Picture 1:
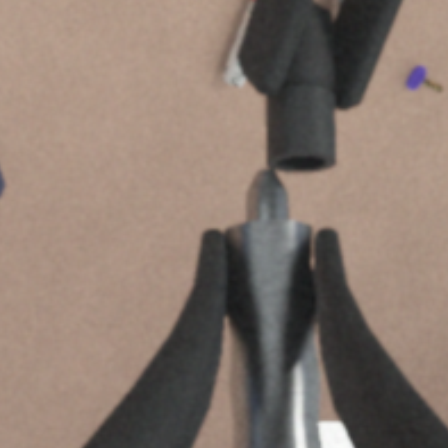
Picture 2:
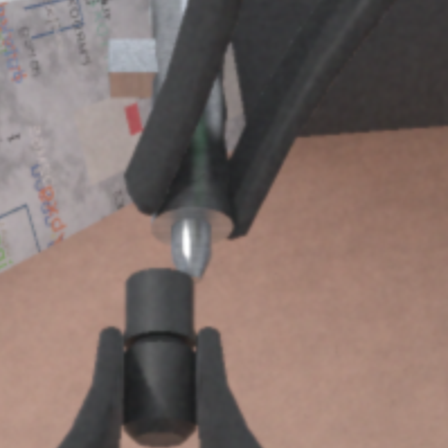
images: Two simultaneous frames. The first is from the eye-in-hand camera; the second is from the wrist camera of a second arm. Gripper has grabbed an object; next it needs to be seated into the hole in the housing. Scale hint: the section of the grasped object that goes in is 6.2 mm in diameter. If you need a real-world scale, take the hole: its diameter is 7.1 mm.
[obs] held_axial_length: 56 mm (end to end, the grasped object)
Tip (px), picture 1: [265, 171]
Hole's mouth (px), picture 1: [301, 163]
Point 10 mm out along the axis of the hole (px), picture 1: [302, 231]
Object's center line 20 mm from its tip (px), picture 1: [271, 309]
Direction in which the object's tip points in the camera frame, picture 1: [-0.03, -0.98, 0.22]
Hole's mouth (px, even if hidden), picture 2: [159, 284]
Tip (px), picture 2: [192, 280]
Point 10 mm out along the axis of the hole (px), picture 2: [159, 225]
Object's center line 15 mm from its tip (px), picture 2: [190, 193]
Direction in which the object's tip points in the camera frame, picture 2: [0.01, 0.93, -0.37]
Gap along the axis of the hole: 1.4 mm
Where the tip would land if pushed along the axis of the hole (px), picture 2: [193, 289]
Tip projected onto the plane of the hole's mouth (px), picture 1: [265, 161]

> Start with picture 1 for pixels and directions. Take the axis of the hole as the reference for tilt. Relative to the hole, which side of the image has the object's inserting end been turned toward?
Left

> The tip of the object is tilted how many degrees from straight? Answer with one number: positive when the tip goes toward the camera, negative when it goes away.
-2°

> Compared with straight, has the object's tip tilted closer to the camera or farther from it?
Farther from the camera.

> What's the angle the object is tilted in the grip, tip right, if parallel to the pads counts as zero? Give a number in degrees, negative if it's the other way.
-2

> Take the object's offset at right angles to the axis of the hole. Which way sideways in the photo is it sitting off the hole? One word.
left

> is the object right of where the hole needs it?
no
